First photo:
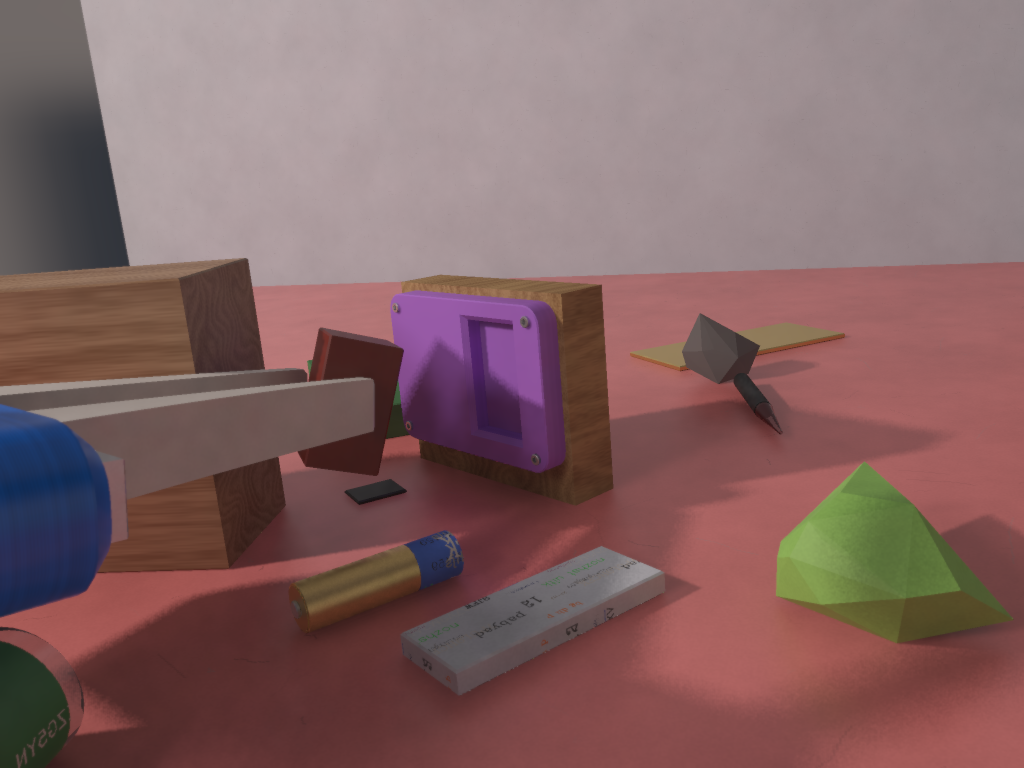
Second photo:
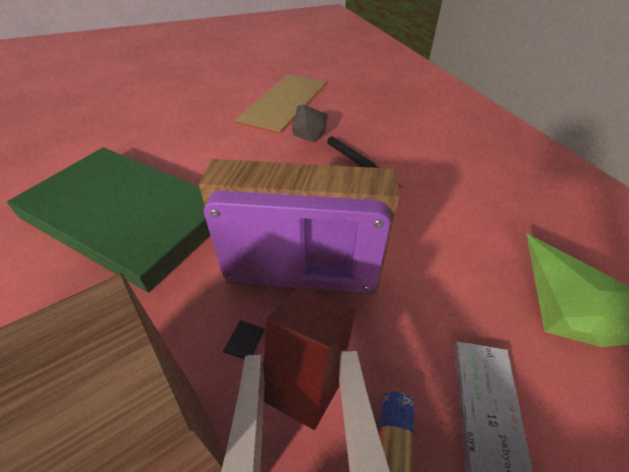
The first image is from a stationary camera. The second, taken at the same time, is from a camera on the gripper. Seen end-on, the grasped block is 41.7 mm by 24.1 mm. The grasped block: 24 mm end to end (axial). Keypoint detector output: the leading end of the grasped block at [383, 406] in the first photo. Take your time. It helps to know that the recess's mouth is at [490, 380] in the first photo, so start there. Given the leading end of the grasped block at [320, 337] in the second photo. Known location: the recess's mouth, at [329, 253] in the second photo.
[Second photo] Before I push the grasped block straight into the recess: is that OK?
Not yet. Swing the grasped block's rear end 23° right and 20° to the far side, pivoting on its leading end. Shift the grasped block 0.7 mm right and 1.8 mm to the far side. Then guide it straight in.
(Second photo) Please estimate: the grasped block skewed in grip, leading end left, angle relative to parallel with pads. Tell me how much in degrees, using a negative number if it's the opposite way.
-30
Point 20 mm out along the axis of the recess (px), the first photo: [448, 393]
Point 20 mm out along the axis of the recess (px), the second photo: [326, 286]
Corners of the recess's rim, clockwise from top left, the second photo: [303, 221], [358, 224], [350, 281], [305, 277]
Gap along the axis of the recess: 46.6 mm
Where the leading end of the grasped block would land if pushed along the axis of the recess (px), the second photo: [327, 251]
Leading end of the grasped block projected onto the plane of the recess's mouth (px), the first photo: [489, 375]
